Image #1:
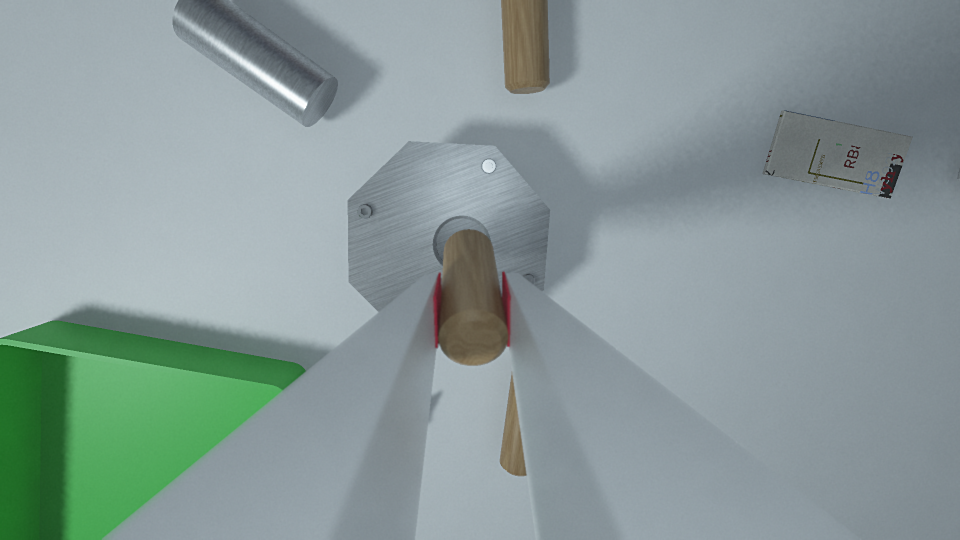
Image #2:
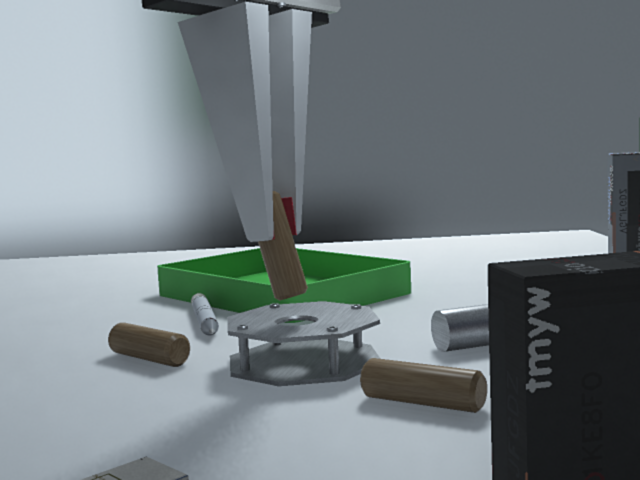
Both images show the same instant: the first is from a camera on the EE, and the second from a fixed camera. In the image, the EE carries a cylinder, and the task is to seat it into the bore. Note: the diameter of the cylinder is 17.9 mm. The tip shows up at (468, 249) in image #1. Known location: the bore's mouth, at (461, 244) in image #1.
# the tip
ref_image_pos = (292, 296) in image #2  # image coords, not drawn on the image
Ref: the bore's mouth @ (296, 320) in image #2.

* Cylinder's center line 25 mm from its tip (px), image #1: (470, 284)
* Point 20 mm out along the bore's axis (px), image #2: (294, 282)
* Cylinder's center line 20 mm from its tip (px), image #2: (281, 259)
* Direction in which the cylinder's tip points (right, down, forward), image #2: [0.29, 0.96, -0.02]
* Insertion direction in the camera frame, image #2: [0.05, 0.99, 0.13]
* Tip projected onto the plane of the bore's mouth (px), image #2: (293, 321)
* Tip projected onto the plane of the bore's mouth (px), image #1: (468, 244)

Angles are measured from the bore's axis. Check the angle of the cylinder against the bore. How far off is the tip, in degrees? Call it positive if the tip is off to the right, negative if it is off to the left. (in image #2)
+13.5°

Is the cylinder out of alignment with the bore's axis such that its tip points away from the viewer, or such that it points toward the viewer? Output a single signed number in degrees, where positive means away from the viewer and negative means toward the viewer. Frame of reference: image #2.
-9.5

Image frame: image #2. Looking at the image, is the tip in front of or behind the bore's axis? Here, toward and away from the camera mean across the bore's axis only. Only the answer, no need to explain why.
In front

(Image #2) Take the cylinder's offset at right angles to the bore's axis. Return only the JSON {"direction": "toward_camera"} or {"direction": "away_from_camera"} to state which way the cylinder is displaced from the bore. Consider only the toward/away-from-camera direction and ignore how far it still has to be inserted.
{"direction": "toward_camera"}
